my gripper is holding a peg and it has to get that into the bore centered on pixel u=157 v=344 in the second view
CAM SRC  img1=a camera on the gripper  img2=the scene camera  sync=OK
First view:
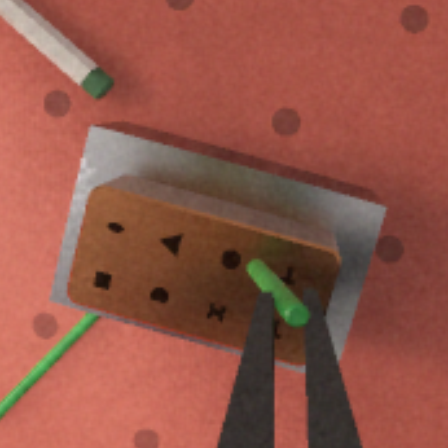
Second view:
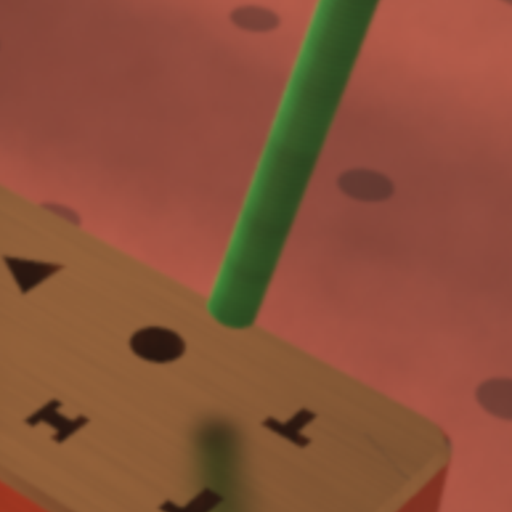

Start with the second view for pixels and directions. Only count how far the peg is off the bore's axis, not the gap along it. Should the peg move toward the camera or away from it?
away
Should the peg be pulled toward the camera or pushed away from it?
pushed
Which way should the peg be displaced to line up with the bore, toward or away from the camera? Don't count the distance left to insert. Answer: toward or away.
away
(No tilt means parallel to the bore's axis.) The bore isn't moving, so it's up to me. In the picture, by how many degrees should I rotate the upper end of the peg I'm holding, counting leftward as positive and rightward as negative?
10°
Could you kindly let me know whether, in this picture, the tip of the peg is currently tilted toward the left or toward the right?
The tip is tilted toward the left.
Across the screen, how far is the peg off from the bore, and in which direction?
6 mm to the right
